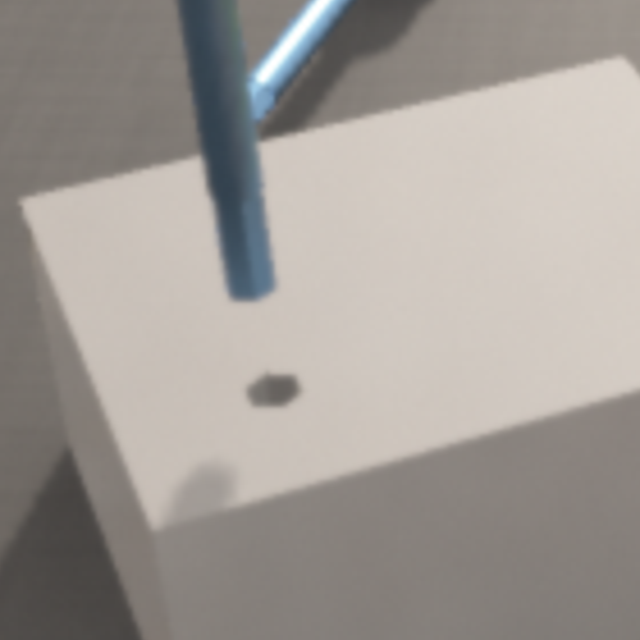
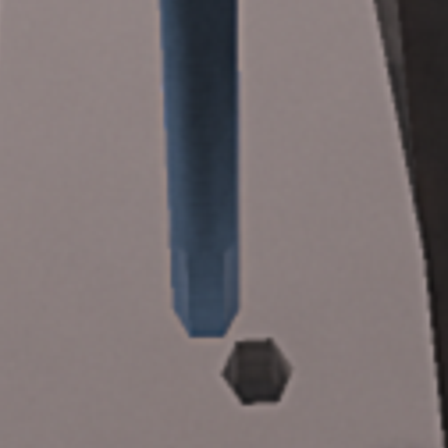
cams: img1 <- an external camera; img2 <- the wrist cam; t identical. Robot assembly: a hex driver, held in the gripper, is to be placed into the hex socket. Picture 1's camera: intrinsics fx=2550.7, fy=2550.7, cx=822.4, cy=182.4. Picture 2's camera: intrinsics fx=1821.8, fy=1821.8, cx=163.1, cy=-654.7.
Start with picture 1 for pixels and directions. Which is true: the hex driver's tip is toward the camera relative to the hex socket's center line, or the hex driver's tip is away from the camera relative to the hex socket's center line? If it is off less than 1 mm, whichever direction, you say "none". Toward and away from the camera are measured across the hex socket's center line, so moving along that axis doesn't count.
away

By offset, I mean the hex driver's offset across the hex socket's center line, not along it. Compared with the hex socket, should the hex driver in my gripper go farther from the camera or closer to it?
It should go closer to the camera.

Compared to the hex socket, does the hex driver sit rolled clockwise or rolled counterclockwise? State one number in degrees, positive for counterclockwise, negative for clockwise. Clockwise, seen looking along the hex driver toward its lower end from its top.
-4
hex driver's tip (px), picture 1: x=251, y=289
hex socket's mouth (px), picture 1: x=274, y=390
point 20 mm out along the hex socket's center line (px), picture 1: x=245, y=190
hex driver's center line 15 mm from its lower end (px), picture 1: x=227, y=135
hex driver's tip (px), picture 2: x=206, y=310
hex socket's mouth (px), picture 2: x=257, y=371
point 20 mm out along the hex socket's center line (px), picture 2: x=259, y=200
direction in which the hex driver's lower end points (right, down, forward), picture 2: [0.03, 0.84, 0.55]
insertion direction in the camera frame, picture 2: [0.02, 0.84, 0.54]
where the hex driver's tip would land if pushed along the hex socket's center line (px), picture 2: x=207, y=375
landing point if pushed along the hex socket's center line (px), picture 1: x=262, y=367

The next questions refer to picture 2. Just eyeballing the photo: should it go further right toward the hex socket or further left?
It should go further right.
